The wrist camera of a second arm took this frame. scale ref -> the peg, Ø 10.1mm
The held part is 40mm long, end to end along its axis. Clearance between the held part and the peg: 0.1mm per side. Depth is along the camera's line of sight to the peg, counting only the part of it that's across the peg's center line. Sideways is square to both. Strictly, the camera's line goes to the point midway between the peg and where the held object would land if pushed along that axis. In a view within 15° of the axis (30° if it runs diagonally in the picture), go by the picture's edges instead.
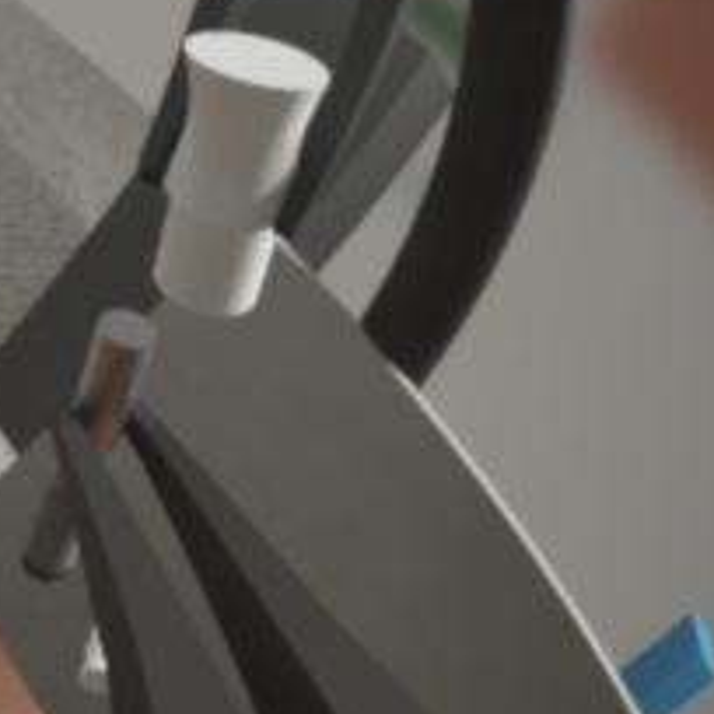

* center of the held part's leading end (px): (205, 283)
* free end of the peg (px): (127, 328)
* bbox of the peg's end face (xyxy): [98, 309, 155, 347]
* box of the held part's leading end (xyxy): [154, 253, 255, 318]
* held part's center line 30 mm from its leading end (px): (245, 120)
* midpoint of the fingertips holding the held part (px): (214, 203)
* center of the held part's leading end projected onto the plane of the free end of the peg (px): (193, 318)
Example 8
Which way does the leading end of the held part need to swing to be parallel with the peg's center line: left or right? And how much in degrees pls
left, 2 deg
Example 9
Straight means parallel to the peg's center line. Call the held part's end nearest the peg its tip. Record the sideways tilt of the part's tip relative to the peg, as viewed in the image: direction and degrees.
Right, 2°
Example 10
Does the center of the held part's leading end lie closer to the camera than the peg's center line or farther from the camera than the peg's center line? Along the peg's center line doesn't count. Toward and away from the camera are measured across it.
farther
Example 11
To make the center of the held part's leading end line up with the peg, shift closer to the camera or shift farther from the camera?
closer
